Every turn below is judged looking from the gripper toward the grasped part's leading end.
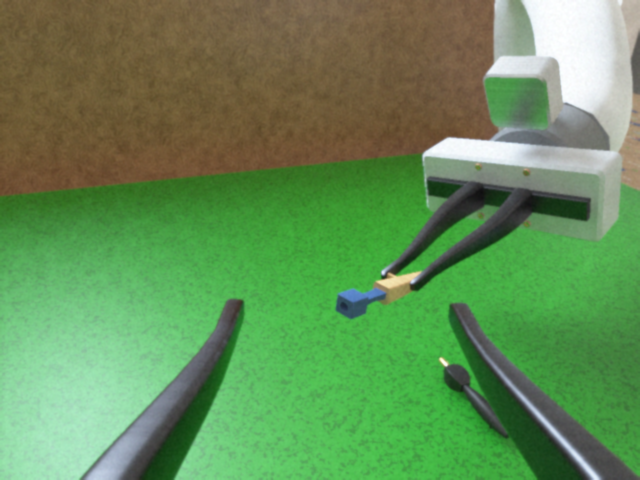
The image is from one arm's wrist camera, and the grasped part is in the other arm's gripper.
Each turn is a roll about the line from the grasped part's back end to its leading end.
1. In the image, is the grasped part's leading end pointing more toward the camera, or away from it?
Toward
